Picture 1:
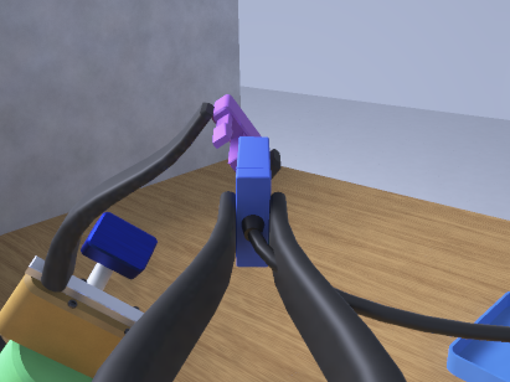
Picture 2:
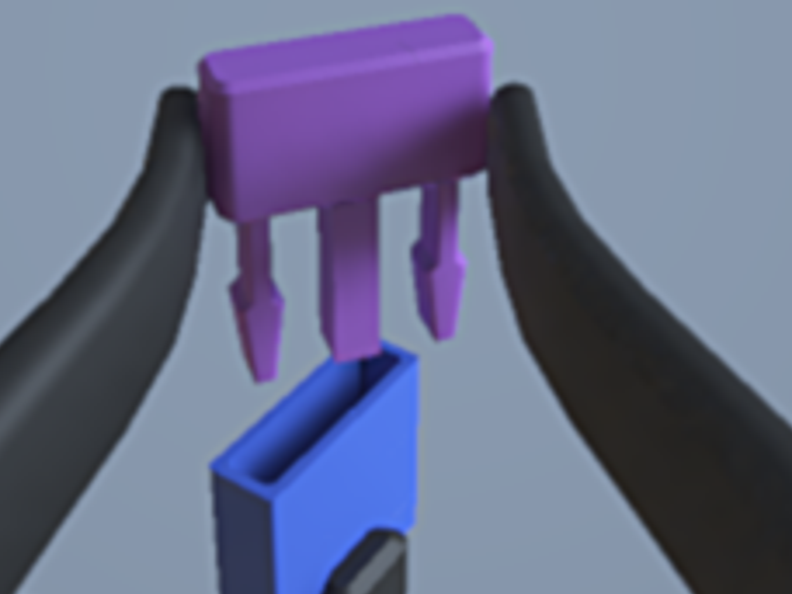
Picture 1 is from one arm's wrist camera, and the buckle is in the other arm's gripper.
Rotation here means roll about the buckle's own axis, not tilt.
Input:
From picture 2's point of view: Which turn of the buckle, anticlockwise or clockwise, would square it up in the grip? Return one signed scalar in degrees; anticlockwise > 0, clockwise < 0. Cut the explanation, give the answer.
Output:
-18.6
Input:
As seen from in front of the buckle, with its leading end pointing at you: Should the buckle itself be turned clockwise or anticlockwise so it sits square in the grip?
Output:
Anticlockwise
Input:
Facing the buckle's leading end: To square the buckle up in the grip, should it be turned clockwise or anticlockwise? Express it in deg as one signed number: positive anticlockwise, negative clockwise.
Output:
18.6
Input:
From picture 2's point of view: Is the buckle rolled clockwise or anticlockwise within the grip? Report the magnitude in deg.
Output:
18.6° anticlockwise
